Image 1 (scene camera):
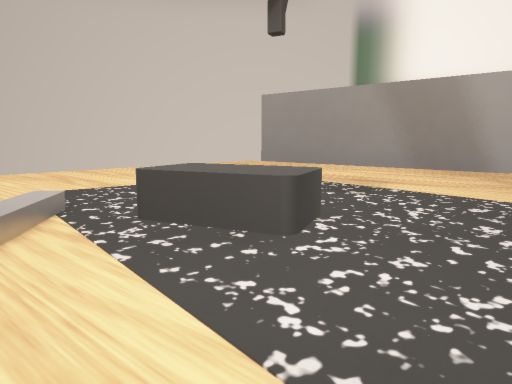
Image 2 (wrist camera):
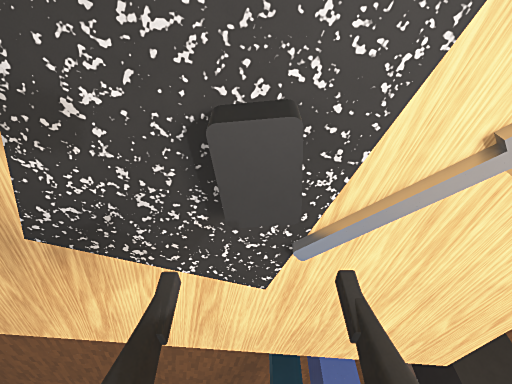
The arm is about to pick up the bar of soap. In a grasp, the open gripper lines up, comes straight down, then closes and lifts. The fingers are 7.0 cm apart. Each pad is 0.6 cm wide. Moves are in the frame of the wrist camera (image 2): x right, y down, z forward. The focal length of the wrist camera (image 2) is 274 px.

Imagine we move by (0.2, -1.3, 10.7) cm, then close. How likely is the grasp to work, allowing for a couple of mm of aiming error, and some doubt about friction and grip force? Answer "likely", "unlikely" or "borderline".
unlikely
